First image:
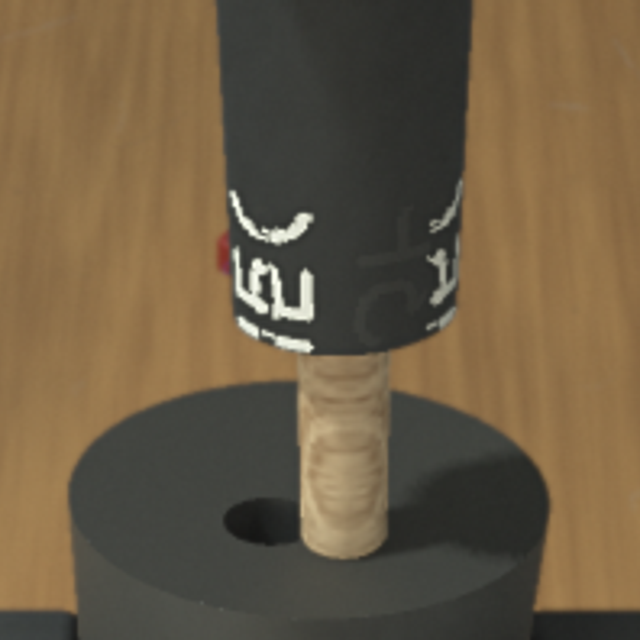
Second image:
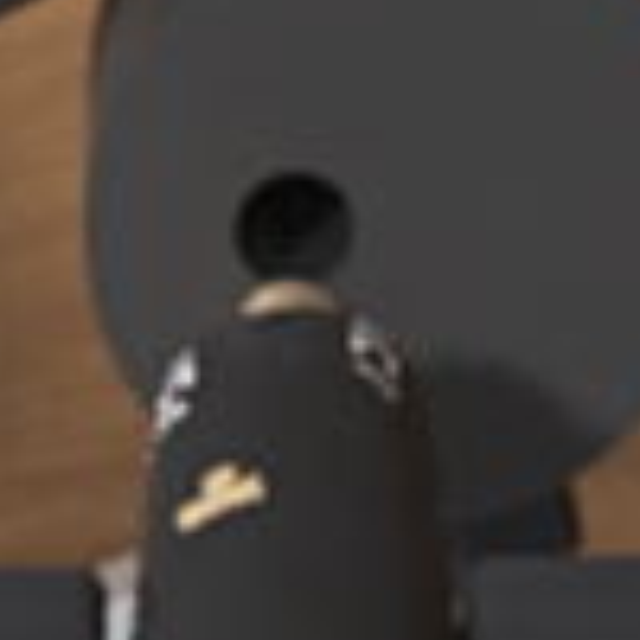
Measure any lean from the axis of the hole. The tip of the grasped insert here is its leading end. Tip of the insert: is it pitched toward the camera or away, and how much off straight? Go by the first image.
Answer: Away, 2°
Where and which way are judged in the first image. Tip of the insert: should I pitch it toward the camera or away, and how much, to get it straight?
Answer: Toward, 2°
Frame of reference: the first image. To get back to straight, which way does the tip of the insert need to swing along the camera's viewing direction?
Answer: Toward the camera
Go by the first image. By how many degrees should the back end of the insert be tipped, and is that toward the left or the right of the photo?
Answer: 3°, toward the right.
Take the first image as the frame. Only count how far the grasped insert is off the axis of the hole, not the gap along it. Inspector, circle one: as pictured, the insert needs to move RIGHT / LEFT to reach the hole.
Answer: Left
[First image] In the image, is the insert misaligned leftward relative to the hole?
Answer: No
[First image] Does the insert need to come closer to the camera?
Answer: No.
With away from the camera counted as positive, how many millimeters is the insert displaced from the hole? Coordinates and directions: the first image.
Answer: -2 mm
